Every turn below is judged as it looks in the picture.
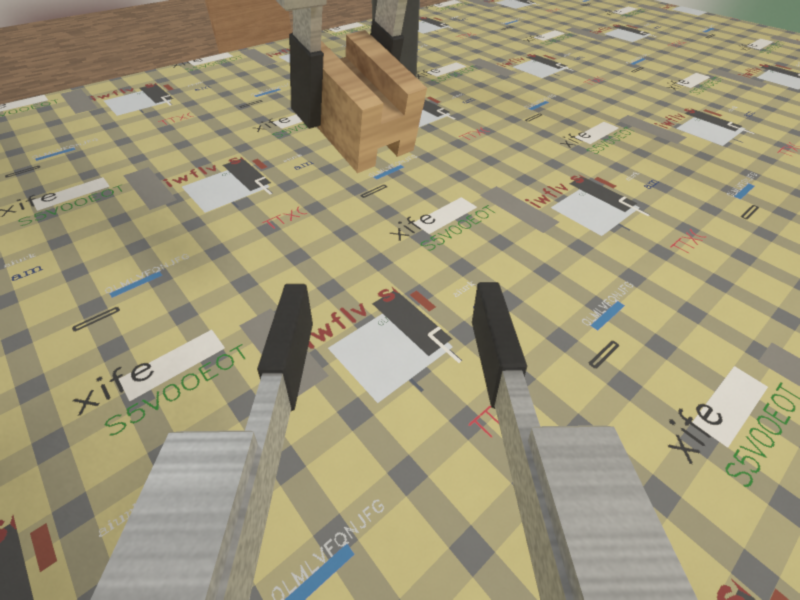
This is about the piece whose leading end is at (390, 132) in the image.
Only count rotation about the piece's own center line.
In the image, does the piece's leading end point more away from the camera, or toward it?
toward
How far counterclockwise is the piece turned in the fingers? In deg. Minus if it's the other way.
3.3
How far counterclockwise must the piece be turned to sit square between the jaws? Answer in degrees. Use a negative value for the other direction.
-3.3
